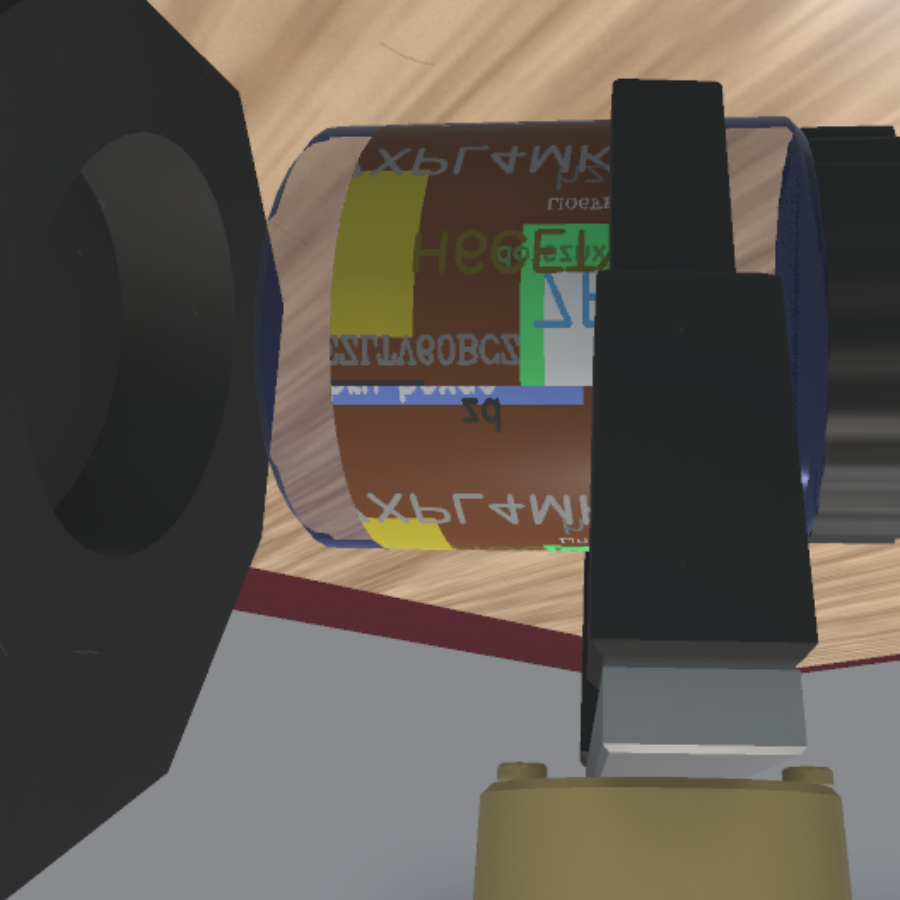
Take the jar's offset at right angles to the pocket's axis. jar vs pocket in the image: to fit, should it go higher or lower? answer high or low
low
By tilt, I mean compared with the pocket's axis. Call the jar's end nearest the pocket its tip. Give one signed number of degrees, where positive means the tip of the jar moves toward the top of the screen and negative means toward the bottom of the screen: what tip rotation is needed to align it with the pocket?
3
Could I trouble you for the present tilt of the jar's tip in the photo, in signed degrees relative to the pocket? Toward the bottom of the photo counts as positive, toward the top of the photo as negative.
+3°
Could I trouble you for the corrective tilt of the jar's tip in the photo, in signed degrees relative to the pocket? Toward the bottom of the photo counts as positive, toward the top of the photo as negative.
-3°
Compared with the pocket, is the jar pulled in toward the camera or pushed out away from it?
Pulled in
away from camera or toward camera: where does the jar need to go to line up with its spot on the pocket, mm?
away from camera, 2.7 mm
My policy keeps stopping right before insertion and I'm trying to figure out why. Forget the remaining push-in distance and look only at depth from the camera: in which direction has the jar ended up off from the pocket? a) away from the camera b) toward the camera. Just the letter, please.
b
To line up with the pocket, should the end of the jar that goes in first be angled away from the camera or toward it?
toward
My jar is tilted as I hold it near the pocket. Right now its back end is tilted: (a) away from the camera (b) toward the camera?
b
